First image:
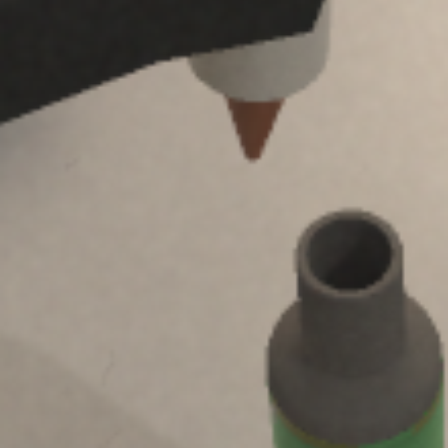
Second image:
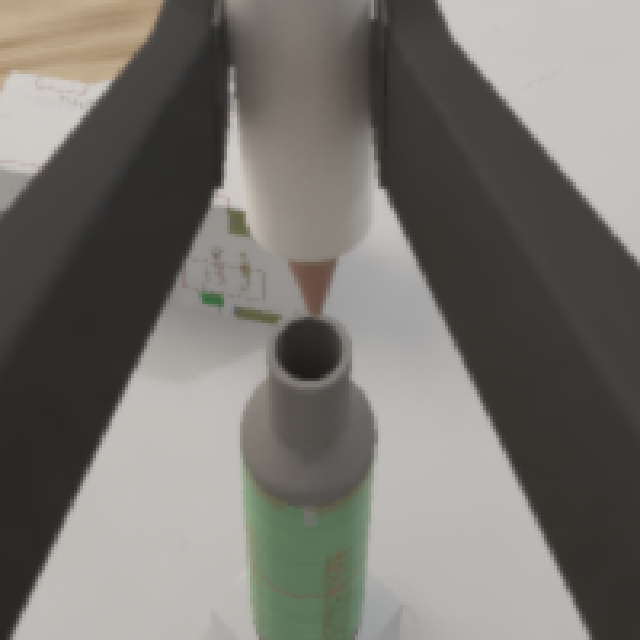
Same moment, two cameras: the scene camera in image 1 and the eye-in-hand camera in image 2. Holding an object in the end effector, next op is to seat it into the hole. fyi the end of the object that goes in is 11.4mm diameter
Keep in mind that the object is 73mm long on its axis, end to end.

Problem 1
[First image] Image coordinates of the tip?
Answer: (252, 153)
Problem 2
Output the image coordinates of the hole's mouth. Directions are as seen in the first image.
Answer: (349, 254)
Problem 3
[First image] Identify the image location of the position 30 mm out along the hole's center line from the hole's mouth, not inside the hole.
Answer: (343, 135)
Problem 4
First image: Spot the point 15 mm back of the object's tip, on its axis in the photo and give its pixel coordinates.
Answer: (255, 81)
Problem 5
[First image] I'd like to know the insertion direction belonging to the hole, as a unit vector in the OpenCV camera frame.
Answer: [0.01, 0.56, 0.83]
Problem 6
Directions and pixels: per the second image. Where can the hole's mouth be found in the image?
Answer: (309, 348)
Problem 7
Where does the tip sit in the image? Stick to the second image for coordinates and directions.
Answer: (315, 309)
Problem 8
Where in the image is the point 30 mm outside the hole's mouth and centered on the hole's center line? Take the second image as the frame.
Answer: (309, 250)
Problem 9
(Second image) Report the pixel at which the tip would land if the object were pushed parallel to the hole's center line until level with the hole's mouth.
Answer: (314, 419)
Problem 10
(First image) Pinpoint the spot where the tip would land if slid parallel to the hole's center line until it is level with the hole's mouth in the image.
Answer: (265, 286)
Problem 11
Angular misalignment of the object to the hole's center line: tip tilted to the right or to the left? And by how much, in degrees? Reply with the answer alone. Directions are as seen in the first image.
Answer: 5 degrees left
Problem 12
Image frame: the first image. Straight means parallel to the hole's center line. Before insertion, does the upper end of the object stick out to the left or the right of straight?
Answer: right
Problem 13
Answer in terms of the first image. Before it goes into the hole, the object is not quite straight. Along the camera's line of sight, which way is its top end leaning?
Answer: Away from the camera
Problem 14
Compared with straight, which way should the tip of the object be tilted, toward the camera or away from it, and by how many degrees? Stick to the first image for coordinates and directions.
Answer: Away from the camera, 4°
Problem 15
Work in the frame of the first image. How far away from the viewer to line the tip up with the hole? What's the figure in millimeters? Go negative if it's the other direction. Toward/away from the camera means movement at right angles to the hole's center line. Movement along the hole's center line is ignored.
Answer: 4.3
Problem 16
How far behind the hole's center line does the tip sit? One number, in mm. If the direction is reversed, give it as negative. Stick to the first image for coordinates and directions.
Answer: -4.3
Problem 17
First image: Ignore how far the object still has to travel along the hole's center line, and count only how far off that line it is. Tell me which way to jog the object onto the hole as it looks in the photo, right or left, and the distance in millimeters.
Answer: Right, 12.0 millimeters
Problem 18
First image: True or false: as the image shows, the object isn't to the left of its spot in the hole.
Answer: False
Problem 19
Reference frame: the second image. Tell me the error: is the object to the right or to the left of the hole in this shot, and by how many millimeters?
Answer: To the right, 1.0 millimeters
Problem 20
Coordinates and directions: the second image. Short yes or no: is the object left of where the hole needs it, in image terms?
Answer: No
